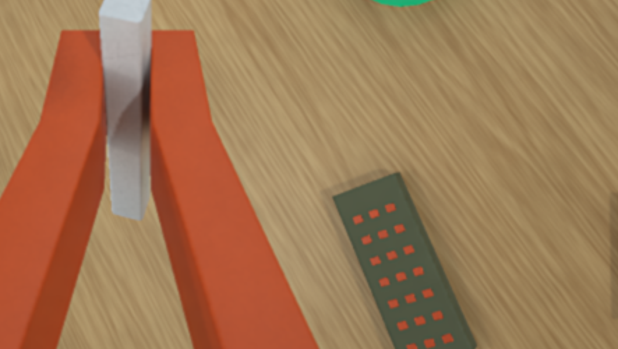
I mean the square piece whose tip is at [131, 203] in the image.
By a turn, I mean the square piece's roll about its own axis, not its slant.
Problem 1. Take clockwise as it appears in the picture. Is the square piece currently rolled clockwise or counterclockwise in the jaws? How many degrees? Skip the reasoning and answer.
clockwise, 16°
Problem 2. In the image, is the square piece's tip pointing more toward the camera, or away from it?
away
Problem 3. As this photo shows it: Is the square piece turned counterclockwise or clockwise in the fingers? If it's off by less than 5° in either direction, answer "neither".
clockwise
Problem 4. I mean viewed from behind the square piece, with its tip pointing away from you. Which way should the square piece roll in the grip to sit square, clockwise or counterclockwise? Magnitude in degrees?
counterclockwise, 16°
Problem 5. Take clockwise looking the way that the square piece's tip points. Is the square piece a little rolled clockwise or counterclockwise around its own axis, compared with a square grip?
clockwise
